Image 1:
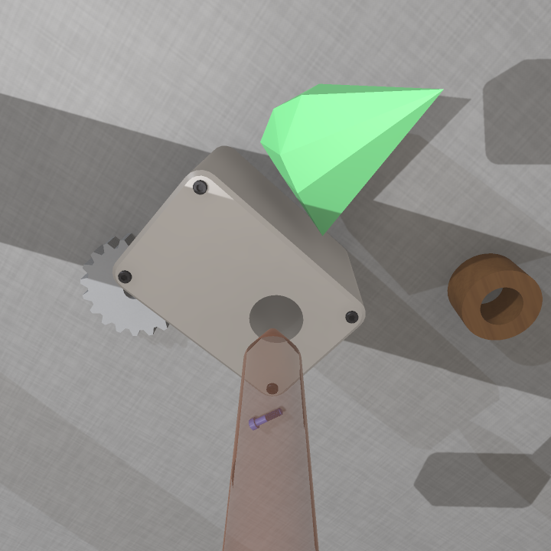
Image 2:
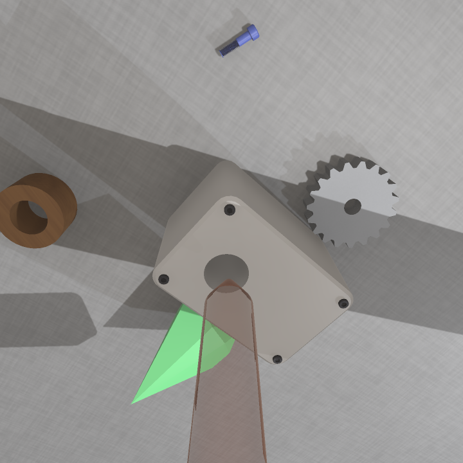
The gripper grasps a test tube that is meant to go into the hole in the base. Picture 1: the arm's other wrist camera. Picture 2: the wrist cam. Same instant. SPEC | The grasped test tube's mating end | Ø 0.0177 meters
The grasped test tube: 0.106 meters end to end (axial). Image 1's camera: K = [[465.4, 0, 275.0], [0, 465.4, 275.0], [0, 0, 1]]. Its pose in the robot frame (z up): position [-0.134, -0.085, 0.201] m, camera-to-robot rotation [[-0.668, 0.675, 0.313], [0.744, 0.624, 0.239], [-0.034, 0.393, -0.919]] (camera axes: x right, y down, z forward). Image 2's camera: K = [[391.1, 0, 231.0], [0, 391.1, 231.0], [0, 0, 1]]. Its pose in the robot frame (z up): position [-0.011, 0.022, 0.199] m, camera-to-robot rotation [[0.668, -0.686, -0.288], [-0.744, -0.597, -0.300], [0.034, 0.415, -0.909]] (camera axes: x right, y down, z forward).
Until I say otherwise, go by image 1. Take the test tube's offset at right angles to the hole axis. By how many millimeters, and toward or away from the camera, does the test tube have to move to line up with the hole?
0.8 mm toward the camera.
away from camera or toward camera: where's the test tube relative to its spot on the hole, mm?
away from camera, 0.8 mm
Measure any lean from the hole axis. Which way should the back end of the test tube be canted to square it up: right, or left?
It should be canted left.
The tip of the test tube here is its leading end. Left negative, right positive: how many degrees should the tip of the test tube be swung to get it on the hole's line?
2°
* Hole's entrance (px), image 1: [276, 319]
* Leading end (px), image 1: [272, 333]
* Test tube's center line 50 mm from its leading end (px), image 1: [271, 443]
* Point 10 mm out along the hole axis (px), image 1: [275, 334]
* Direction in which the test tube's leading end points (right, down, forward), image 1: [0.00, -0.40, 0.91]
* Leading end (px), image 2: [229, 283]
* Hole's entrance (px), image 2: [226, 274]
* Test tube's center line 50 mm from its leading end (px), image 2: [228, 376]
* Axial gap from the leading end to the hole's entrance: 8.7 mm
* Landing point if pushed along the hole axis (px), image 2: [228, 272]
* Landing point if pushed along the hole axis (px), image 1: [273, 321]
